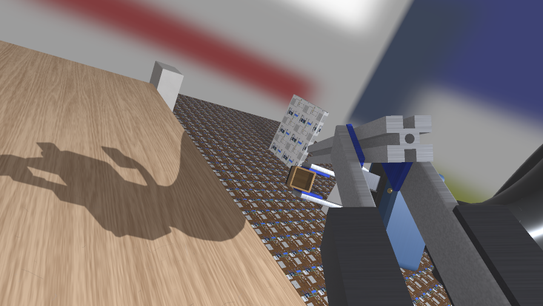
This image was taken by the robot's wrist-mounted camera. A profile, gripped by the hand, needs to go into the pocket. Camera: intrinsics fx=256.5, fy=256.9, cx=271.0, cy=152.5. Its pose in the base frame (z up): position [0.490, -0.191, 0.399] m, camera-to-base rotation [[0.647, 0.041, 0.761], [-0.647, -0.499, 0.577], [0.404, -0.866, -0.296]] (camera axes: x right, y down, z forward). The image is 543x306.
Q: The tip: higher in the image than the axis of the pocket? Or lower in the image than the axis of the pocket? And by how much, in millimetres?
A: 20.8 mm higher
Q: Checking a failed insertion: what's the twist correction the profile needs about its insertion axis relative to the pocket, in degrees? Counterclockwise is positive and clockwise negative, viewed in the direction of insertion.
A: -20.4°
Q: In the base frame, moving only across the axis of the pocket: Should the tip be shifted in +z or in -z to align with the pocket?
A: -z
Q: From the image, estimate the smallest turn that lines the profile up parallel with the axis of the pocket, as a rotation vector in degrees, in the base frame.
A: [0, 0, 0]
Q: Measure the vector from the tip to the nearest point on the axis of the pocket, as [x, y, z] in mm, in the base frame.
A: [-7.7, -3.8, -22.1]
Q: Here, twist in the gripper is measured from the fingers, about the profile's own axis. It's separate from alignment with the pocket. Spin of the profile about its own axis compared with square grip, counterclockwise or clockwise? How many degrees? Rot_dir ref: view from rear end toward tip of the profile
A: 0.3° counterclockwise
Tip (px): x=316, y=154
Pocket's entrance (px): x=302, y=179
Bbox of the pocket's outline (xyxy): [291, 167, 314, 191]
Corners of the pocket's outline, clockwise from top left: x=297, y=167, x=314, y=173, x=308, y=191, x=291, y=185
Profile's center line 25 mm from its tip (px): x=323, y=153
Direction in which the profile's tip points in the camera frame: [-0.05, 0.05, 1.00]
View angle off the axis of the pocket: 10.1°
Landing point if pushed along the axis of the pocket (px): x=315, y=154
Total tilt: 0.0°
